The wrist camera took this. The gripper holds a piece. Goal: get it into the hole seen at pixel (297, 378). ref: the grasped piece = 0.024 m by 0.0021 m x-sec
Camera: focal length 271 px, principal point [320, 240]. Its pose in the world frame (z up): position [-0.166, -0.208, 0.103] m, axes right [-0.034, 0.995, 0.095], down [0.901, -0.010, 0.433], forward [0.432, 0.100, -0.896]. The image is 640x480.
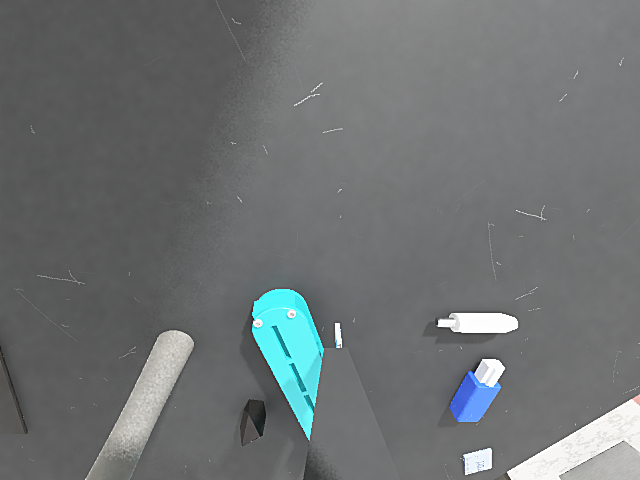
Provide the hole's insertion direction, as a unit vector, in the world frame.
[0.00, 0.00, -1.00]
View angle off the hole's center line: 53°
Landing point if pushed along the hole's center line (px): [337, 338]
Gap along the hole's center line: 2.2 mm
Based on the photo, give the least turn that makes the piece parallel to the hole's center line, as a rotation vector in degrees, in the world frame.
[-6, 4, 0]
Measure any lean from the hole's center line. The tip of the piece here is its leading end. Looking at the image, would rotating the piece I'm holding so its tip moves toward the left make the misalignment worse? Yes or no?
No
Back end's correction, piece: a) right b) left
a
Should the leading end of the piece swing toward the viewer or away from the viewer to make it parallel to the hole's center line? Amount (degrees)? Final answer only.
Toward, 5°
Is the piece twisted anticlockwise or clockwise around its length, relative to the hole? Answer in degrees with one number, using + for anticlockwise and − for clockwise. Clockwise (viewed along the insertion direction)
-14
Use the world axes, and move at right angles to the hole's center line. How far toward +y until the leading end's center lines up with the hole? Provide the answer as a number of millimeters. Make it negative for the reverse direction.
-20.5
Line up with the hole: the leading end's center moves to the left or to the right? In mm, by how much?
Left, 23.2 mm
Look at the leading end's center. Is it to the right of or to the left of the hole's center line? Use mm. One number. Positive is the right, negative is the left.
23.2
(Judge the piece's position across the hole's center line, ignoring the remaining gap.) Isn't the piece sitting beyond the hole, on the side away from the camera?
No
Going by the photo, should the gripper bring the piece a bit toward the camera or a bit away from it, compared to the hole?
A bit away from the camera, 26.4 mm.
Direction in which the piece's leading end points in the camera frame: [0.00, -0.37, 0.93]
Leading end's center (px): [337, 341]
